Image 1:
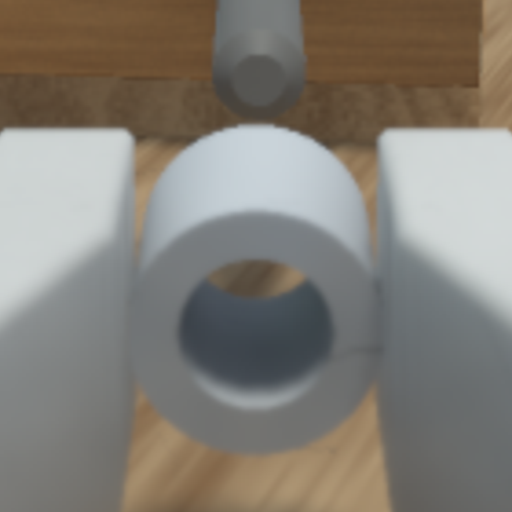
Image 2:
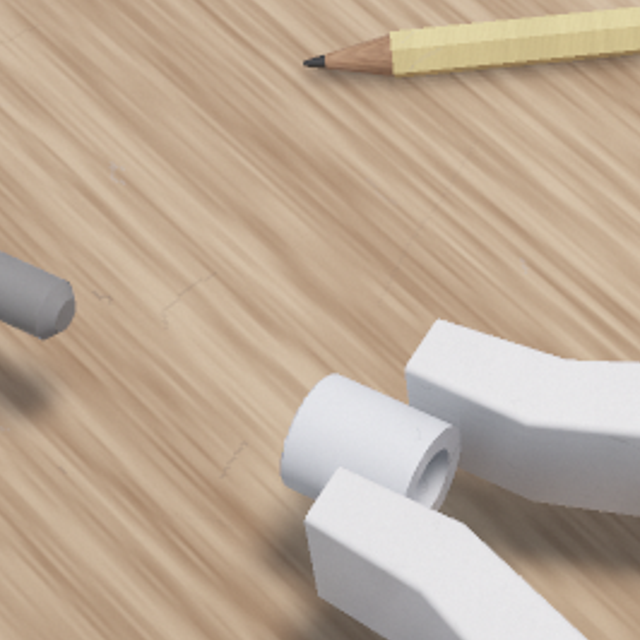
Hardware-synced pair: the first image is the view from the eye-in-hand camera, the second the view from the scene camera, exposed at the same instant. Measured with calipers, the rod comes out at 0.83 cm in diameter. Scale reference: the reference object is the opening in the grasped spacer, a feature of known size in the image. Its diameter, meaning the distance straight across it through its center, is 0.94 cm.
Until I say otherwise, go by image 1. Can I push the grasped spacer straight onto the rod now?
Yes. It's lined up and straight, so slide it straight on.
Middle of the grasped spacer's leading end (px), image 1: x=255, y=233
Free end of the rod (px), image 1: x=258, y=80
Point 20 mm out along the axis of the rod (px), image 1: x=259, y=151
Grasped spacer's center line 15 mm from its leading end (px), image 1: x=255, y=320
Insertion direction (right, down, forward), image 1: [0.00, -0.14, 0.99]
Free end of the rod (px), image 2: x=65, y=315
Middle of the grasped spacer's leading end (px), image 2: x=311, y=430
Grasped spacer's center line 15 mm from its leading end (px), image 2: x=415, y=477
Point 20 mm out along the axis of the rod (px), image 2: x=195, y=374
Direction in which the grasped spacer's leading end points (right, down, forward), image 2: [-0.86, -0.35, 0.37]
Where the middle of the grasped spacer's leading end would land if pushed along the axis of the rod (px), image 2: x=64, y=317
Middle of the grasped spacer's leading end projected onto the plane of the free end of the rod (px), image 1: x=255, y=82
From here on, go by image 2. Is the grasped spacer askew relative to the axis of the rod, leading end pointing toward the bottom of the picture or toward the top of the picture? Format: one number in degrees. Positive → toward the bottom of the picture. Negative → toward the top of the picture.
0
